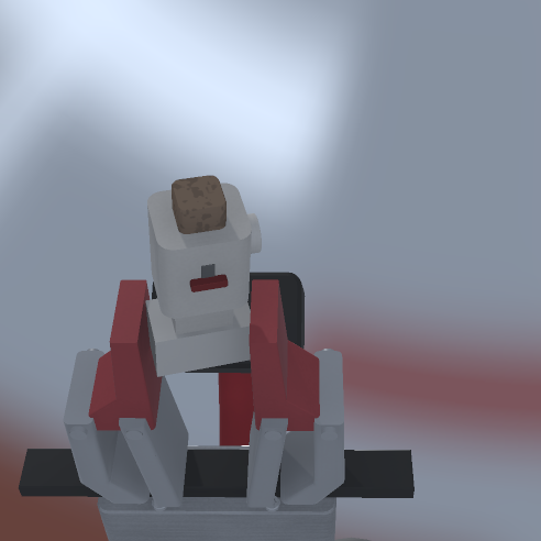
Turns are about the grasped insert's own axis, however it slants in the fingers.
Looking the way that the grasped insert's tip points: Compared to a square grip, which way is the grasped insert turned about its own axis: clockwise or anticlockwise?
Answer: Clockwise

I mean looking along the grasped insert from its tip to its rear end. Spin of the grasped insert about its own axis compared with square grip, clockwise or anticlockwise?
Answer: Anticlockwise
